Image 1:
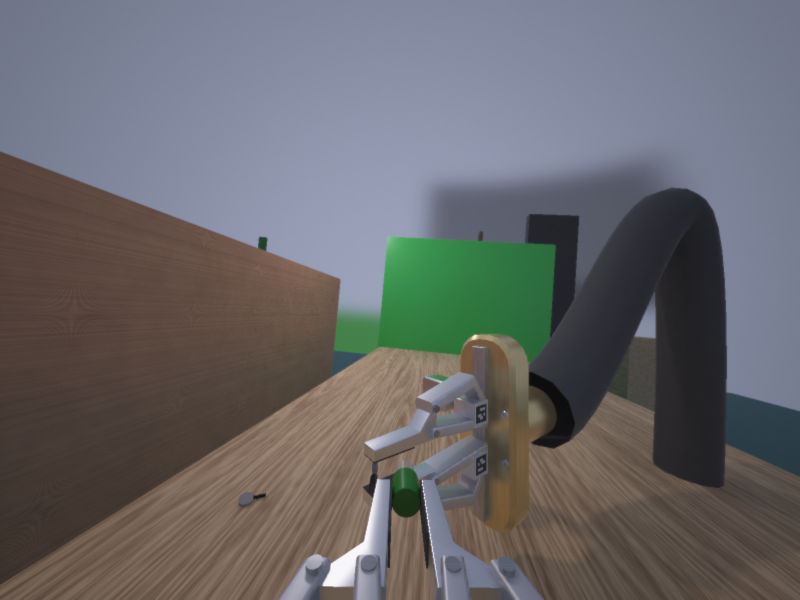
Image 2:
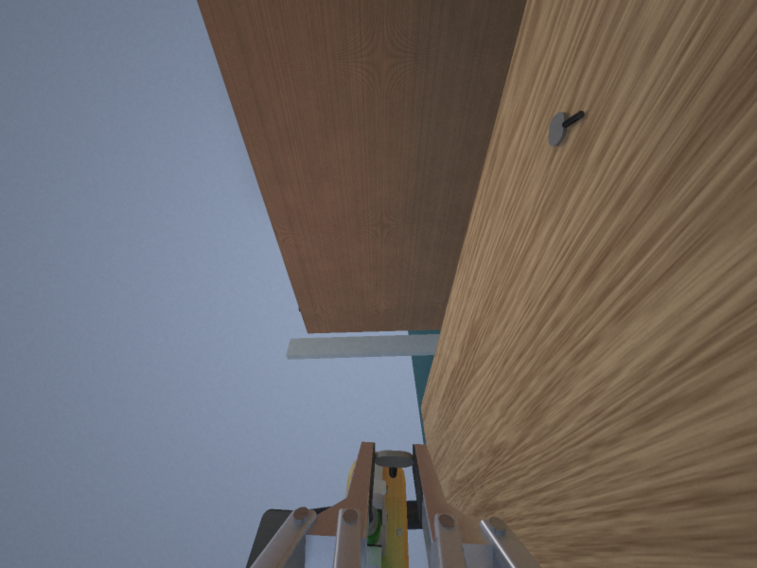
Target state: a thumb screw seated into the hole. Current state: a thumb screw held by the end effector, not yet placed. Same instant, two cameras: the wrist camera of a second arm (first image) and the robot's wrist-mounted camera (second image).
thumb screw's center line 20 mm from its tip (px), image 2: [394, 456]
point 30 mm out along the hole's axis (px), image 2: [365, 494]
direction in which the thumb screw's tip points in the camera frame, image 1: [0.01, -0.05, -1.00]
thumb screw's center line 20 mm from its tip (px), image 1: [375, 467]

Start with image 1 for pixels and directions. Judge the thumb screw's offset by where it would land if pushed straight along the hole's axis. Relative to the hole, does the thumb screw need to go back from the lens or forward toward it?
Forward toward the lens, 11.8 mm.

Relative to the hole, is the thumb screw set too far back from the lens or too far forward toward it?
Too far back from the lens, 11.8 mm.
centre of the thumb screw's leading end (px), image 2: [392, 473]
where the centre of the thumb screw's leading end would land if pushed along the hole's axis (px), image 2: [392, 474]
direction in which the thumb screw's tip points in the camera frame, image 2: [0.00, 0.81, 0.58]
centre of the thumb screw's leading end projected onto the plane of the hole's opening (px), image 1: [371, 492]

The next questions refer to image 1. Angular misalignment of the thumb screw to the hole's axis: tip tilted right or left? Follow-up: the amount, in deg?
0.0°
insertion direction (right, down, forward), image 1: [0.01, -0.05, -1.00]
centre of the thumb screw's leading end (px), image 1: [372, 490]
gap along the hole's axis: 0.9 mm
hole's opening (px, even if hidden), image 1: [404, 469]
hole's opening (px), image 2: [367, 516]
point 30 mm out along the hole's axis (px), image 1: [403, 440]
